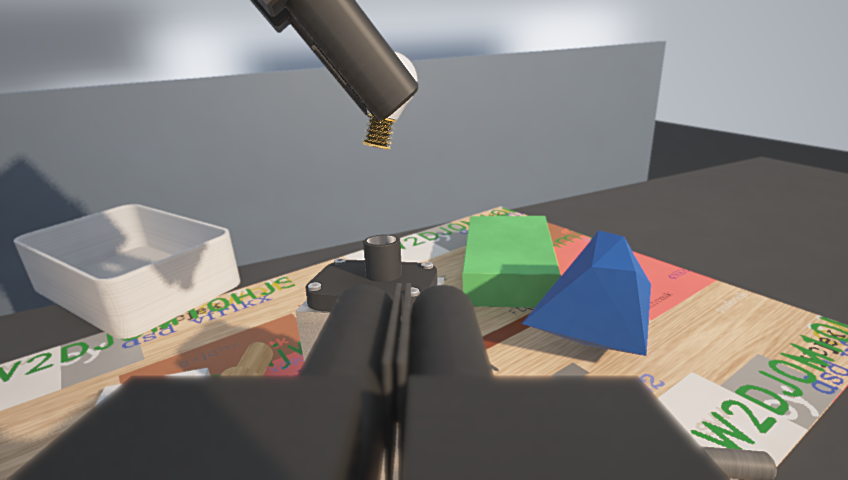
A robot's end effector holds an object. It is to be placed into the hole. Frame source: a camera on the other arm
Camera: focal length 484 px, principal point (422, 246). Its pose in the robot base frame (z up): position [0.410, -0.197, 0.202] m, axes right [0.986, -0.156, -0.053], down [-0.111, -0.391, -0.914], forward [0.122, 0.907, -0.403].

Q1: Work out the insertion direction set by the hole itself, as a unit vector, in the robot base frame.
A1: [-0.03, -0.08, -1.00]

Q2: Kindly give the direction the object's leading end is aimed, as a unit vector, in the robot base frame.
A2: [-0.30, -0.11, -0.95]

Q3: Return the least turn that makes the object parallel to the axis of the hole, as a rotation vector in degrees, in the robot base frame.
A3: [2, -16, 1]

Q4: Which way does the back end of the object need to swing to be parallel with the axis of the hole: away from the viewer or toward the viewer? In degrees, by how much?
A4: Toward, 3 degrees

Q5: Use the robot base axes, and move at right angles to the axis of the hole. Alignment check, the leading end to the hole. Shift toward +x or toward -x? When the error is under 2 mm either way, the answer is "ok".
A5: ok

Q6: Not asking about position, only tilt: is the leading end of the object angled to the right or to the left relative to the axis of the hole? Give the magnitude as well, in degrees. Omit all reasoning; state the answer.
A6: Left, 16 degrees

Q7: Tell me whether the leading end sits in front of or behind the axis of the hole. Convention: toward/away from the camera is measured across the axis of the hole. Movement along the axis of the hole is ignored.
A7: In front

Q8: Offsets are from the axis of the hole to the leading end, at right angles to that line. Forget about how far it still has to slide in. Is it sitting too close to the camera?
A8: Yes
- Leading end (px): (376, 146)
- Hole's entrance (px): (381, 239)
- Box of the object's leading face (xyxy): [361, 143, 390, 150]
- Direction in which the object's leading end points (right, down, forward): [-0.23, 0.94, 0.24]
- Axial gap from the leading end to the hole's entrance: 0.040 m
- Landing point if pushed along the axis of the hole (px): (382, 241)
